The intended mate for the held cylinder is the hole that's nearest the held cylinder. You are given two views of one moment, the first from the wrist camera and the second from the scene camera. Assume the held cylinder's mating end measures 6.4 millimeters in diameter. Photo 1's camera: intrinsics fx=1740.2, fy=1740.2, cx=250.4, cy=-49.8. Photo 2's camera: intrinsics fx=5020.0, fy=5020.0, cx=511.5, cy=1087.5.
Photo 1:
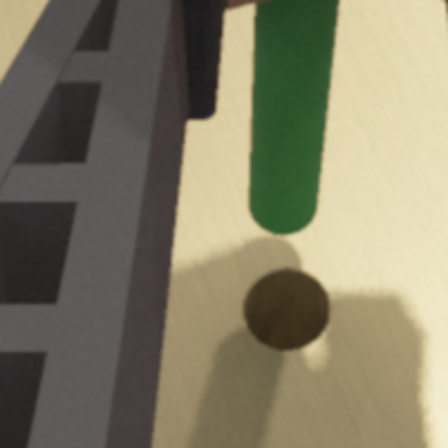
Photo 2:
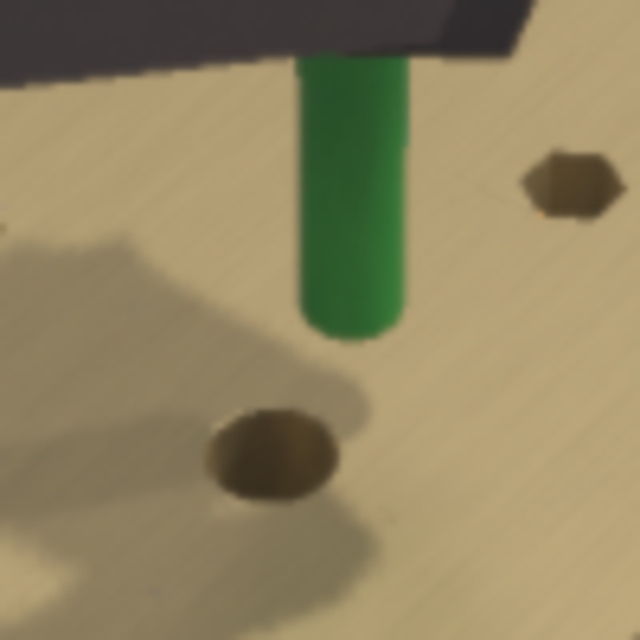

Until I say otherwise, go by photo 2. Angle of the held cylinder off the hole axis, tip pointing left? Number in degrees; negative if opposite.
1
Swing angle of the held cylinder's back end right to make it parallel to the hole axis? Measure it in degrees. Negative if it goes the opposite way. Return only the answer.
-1
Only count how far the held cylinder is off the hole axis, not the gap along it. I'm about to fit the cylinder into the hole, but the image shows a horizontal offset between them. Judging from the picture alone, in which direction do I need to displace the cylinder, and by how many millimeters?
Left, 5.1 mm.
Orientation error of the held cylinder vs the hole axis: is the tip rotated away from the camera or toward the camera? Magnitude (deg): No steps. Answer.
Away, 4°
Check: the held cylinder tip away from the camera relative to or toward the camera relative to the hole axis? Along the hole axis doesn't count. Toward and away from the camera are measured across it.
Away
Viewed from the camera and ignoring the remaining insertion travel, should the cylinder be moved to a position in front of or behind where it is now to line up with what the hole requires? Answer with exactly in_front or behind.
in_front
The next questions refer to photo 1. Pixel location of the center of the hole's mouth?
[286, 308]
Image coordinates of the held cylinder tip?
[282, 207]
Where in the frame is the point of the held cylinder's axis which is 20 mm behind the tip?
[290, 95]
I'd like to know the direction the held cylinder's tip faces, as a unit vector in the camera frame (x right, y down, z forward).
[-0.02, 0.57, 0.82]
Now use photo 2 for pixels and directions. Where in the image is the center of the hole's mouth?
[272, 453]
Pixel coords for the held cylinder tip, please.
[351, 310]
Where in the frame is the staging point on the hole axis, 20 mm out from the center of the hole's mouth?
[259, 207]
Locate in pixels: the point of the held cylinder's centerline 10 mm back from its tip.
[352, 192]
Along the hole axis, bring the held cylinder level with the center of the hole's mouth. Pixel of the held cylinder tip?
[355, 417]
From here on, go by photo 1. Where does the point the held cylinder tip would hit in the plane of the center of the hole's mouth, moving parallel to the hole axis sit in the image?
[286, 250]
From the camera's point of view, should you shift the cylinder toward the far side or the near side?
The near side
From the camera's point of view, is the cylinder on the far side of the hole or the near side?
The far side
